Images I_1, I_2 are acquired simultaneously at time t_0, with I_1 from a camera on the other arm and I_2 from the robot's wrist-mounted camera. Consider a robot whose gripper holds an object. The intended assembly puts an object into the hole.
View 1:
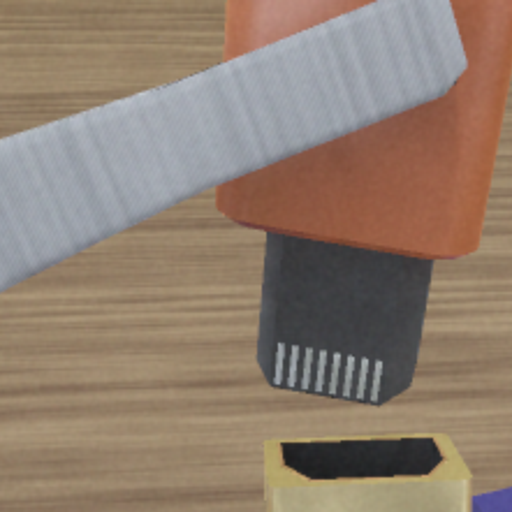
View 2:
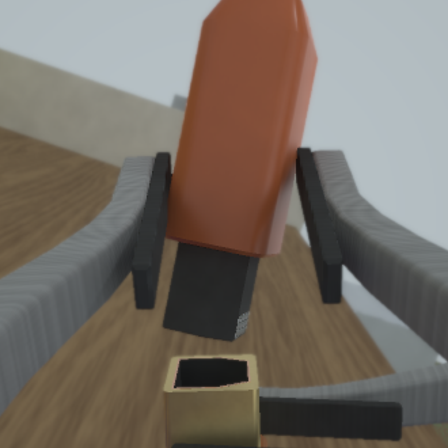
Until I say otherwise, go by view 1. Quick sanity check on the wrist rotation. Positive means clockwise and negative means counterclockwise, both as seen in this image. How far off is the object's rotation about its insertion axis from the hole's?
13°
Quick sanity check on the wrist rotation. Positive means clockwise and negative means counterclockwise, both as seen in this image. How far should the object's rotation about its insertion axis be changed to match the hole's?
-13°
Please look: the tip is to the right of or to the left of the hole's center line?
Left
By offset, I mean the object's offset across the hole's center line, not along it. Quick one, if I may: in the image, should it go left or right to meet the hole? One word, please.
right
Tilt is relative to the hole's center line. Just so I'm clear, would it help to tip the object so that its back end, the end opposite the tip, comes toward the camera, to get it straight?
No
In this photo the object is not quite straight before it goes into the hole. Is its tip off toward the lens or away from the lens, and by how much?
Away from the lens, 12°
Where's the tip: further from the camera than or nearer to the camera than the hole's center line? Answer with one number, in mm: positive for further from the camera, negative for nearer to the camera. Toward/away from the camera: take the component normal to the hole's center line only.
0.4
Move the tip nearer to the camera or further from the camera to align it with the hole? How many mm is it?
Nearer, 0.4 mm
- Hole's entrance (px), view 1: (363, 458)
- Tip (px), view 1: (334, 370)
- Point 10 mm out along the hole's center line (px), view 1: (362, 341)
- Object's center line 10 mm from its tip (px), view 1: (349, 254)
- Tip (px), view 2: (206, 330)
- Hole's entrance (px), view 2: (212, 371)
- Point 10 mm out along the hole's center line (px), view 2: (210, 311)
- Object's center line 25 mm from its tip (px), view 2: (236, 174)
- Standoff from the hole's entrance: 7.5 mm
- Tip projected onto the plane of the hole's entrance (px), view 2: (208, 376)
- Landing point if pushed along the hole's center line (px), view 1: (336, 457)
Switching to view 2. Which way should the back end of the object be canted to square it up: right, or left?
It should be canted left.
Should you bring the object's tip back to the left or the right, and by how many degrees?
The right, 13°
